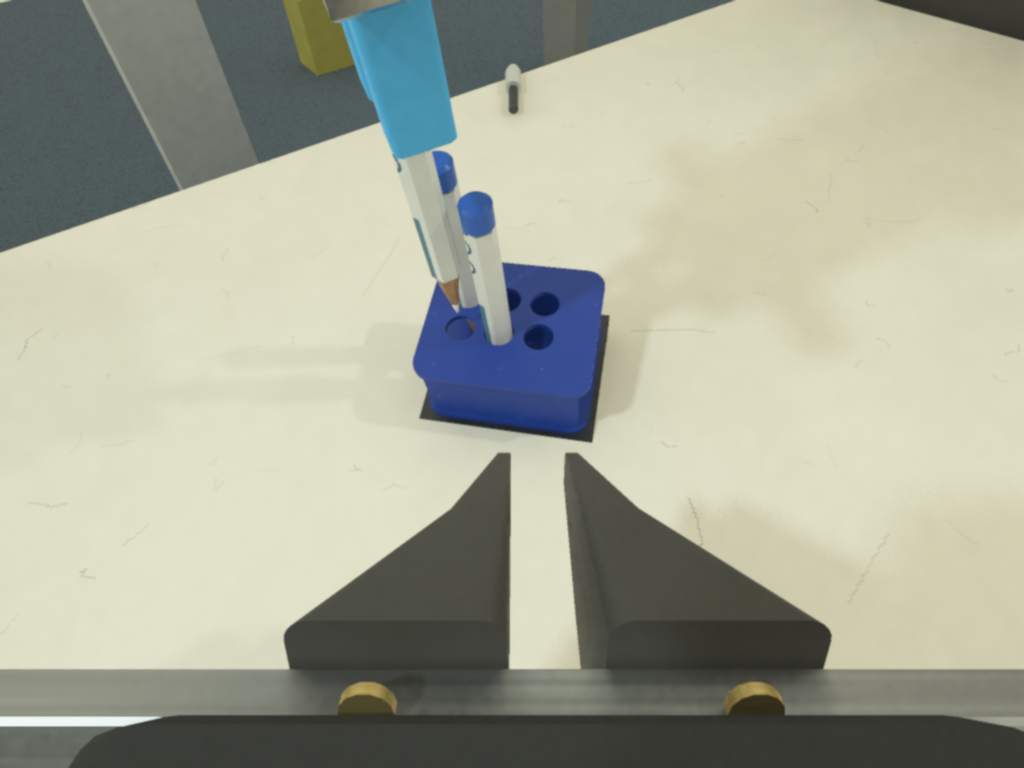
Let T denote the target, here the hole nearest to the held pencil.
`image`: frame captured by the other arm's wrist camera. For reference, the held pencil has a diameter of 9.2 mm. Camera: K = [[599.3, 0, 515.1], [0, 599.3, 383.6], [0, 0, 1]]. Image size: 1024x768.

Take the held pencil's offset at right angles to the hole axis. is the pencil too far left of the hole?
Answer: no
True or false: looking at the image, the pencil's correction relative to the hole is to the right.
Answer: False
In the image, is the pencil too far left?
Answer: No
